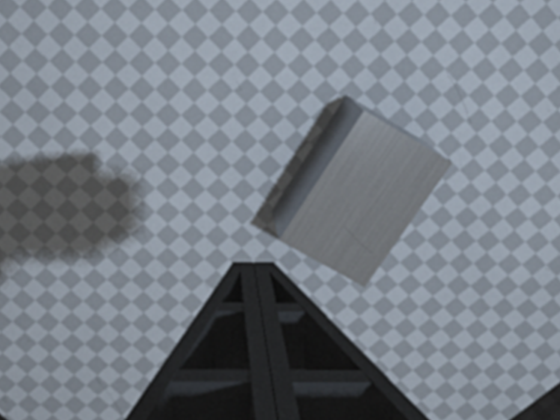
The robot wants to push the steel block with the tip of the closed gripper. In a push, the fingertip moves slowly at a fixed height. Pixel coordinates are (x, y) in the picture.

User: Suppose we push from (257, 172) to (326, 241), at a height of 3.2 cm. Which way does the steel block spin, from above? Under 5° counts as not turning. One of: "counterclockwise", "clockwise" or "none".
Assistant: counterclockwise
